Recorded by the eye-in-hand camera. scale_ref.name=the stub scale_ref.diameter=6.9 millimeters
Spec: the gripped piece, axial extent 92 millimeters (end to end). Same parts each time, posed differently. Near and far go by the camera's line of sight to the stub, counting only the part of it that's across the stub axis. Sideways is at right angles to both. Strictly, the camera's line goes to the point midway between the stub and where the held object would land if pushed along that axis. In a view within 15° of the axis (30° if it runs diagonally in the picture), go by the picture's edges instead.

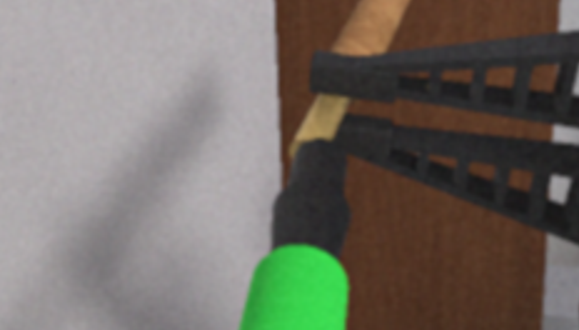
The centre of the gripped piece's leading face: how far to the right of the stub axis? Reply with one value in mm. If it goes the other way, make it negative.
3.5
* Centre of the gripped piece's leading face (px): (320, 161)
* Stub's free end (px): (305, 153)
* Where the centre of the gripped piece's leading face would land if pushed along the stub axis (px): (322, 158)

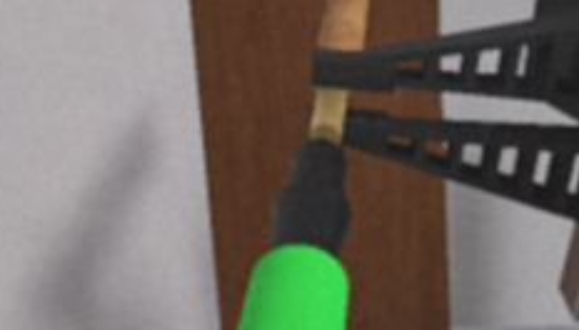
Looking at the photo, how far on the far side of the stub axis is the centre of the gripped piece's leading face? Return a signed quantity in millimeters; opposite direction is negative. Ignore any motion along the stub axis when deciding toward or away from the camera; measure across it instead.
0.0
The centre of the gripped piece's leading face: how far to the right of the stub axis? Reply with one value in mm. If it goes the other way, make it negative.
0.0
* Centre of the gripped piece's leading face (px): (320, 161)
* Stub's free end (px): (324, 138)
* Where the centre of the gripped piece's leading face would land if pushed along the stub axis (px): (324, 138)

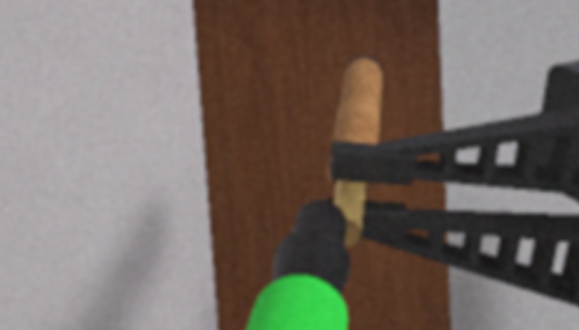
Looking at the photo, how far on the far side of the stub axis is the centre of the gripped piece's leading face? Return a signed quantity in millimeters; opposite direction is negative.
-1.5
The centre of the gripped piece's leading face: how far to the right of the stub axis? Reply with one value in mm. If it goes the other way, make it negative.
-5.3
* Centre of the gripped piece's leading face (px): (321, 223)
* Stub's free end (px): (345, 232)
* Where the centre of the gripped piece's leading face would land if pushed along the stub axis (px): (321, 222)

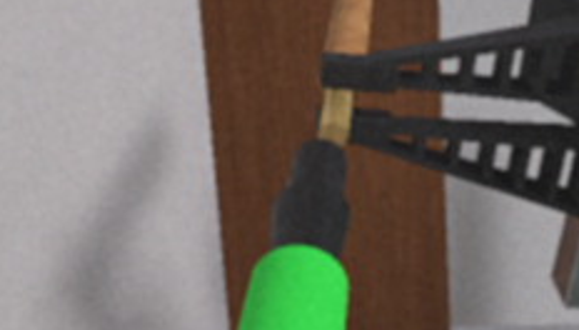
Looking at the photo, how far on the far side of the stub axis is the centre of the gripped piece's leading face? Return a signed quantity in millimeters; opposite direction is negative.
-6.5
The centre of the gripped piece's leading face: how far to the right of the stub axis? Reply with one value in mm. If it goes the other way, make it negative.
-1.7
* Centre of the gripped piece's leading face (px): (320, 162)
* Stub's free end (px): (332, 135)
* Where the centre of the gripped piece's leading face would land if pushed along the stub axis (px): (329, 109)

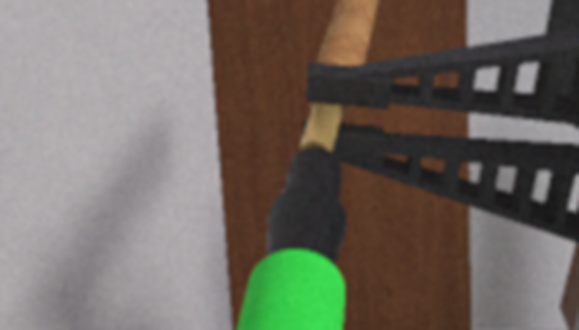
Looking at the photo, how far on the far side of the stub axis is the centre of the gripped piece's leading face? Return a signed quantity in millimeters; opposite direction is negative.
-0.6
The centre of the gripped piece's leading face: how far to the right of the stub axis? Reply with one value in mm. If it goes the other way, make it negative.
1.2
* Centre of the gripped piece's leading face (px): (316, 170)
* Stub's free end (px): (314, 155)
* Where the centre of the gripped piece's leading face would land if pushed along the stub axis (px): (320, 155)

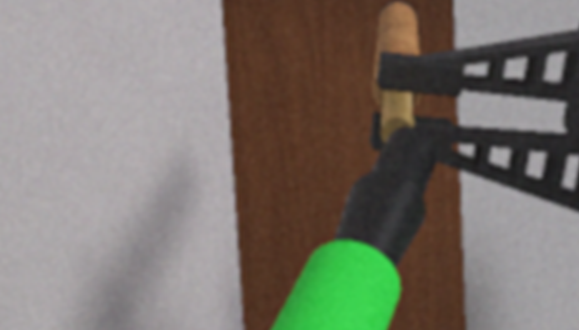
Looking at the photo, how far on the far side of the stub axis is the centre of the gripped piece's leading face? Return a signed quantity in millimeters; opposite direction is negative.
0.3
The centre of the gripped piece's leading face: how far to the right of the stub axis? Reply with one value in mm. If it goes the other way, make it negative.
3.2
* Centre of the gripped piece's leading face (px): (412, 150)
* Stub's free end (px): (397, 133)
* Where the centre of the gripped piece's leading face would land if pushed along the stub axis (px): (411, 134)

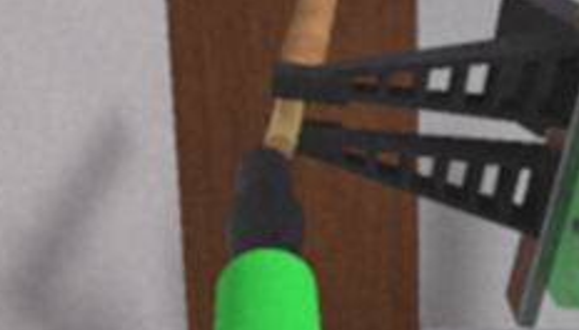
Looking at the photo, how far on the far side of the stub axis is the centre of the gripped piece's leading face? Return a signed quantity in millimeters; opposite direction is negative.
-5.6
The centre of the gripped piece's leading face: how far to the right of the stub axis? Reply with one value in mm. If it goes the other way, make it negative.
-1.7
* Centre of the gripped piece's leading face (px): (264, 169)
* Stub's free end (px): (278, 147)
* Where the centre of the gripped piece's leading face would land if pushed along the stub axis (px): (277, 124)

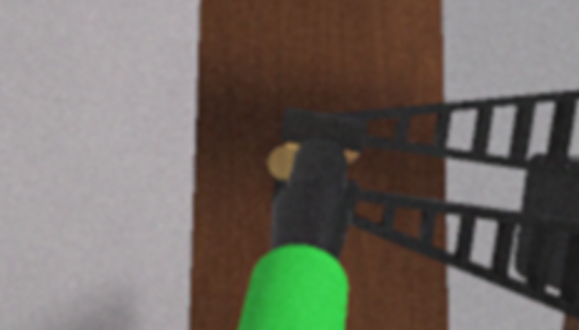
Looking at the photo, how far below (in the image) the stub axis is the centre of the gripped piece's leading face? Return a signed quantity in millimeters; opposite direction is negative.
-0.4
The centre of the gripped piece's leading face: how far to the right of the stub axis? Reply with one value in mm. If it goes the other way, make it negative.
7.9
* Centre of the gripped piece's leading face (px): (320, 161)
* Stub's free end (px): (284, 163)
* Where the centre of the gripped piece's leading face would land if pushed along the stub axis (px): (322, 161)
